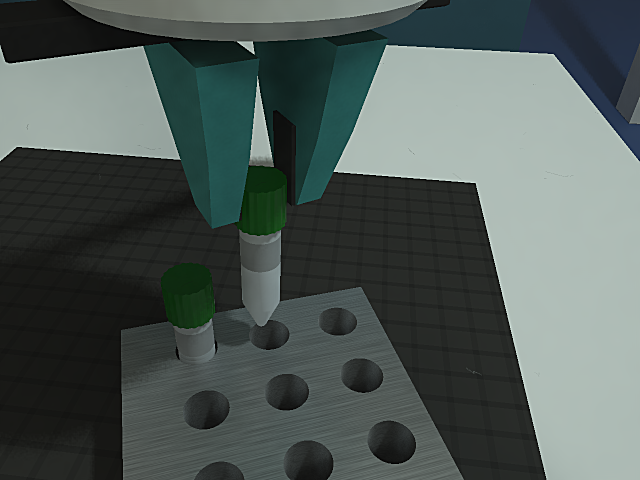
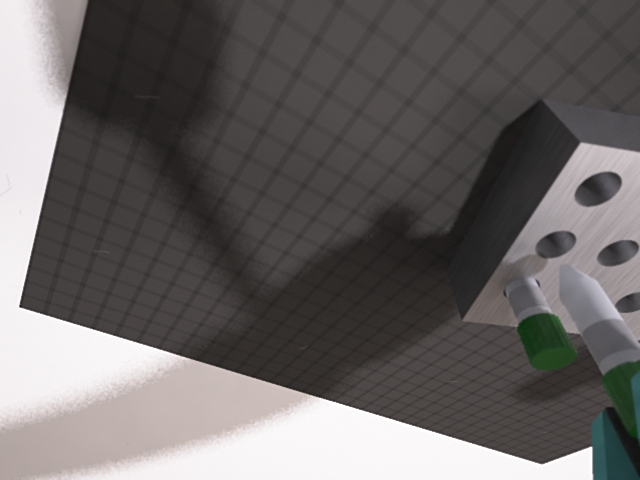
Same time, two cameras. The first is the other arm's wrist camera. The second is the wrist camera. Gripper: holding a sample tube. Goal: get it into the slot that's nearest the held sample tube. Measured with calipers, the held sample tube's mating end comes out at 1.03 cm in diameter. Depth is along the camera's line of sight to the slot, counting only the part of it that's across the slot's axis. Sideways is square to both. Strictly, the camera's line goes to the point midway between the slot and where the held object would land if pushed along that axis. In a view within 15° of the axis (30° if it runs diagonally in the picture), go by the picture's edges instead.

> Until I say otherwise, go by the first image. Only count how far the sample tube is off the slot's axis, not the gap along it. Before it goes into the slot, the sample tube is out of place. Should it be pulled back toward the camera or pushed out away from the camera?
Pushed out

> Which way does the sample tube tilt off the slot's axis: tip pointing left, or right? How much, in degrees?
1 degree left

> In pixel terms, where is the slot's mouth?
[269, 334]

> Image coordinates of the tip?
[261, 323]

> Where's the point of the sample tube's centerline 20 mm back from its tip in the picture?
[260, 268]

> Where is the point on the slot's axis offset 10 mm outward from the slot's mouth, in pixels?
[268, 309]

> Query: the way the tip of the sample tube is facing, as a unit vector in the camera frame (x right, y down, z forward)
[-0.05, 0.81, 0.59]

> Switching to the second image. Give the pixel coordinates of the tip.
[564, 266]

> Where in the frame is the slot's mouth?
[555, 245]

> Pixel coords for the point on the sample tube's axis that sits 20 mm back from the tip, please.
[597, 321]

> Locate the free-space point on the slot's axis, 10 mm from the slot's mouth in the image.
[569, 269]

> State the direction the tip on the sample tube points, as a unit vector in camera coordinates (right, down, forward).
[0.00, -0.65, 0.76]

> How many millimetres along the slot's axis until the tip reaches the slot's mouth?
6.6 mm

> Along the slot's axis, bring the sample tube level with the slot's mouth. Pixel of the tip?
[554, 251]

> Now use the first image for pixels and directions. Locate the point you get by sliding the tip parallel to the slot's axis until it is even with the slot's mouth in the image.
[262, 339]

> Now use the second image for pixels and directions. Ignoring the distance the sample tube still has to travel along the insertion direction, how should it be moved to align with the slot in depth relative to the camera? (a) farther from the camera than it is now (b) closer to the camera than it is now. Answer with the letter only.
b
